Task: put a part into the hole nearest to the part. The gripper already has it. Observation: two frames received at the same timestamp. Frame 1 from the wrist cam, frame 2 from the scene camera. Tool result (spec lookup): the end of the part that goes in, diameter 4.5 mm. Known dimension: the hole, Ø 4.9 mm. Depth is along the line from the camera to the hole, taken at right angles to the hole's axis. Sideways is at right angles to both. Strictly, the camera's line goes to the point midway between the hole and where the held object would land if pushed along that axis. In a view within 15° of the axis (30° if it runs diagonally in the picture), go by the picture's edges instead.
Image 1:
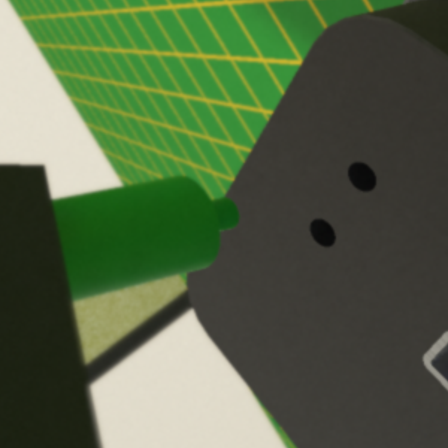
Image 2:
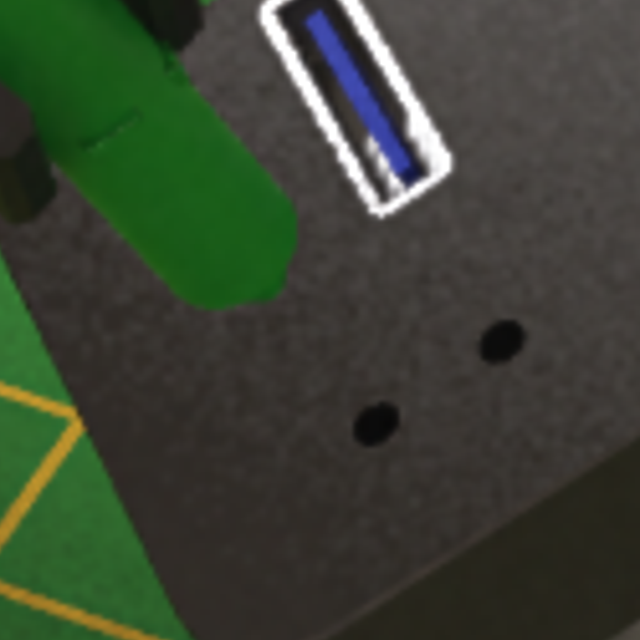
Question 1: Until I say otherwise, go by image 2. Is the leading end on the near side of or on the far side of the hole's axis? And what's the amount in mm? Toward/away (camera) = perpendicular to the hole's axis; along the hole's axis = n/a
Near side, 3.3 mm
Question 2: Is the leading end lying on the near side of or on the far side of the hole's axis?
Near side
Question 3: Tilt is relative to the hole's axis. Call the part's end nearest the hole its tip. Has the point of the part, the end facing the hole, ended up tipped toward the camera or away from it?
Away from it
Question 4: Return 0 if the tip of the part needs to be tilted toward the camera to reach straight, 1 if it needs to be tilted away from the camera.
0
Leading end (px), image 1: [228, 212]
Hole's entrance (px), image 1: [362, 176]
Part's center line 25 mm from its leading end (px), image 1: [84, 244]
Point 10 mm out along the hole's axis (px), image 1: [324, 192]
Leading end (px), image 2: [263, 281]
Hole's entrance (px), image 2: [376, 424]
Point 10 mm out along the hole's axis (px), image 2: [330, 368]
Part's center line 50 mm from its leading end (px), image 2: [16, 4]
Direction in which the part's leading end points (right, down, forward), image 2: [0.43, 0.38, 0.82]
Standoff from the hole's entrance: 28.0 mm
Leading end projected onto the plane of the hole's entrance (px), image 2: [397, 441]
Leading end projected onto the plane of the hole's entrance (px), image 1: [343, 166]
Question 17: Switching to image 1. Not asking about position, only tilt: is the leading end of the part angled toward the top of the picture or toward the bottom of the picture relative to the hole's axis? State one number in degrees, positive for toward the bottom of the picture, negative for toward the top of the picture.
6.7
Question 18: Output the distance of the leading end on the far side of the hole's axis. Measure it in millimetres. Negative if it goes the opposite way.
2.2
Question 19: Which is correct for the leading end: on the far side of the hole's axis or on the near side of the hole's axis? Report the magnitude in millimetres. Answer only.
Far side, 2.2 mm
